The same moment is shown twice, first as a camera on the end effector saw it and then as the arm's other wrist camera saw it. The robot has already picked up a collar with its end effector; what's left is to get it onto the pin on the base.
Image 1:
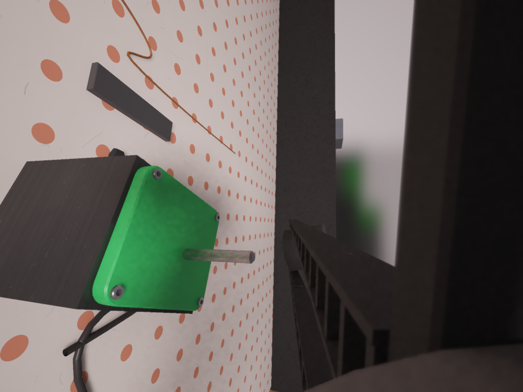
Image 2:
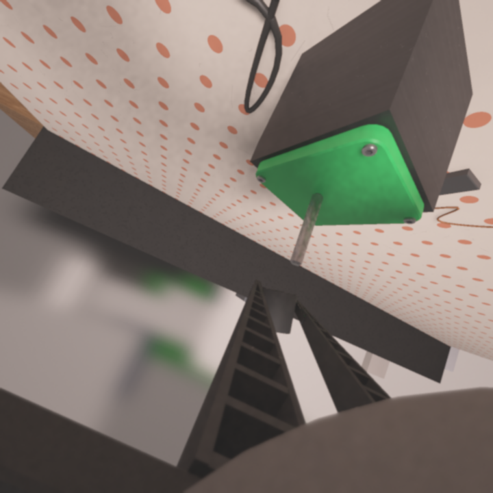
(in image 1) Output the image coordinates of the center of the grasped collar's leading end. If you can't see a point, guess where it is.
(288, 249)
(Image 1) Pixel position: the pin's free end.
(253, 257)
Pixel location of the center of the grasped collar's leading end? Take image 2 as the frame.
(278, 290)
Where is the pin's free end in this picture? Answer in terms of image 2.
(295, 264)
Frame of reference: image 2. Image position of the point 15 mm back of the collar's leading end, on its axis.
(273, 316)
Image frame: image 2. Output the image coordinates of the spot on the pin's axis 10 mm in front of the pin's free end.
(289, 281)
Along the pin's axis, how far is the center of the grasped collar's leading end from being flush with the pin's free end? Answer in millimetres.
15.3 mm
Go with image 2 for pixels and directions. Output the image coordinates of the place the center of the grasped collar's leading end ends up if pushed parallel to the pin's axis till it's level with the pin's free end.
(286, 266)
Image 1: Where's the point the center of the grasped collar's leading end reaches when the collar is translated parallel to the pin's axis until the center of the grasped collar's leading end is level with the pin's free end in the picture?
(262, 249)
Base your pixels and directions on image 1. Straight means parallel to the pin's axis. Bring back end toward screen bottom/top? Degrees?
Toward screen bottom, 9°
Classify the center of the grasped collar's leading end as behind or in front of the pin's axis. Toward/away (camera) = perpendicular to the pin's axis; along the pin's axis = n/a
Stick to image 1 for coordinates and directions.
behind
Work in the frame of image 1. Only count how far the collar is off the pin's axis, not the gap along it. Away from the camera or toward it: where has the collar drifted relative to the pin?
Away from it
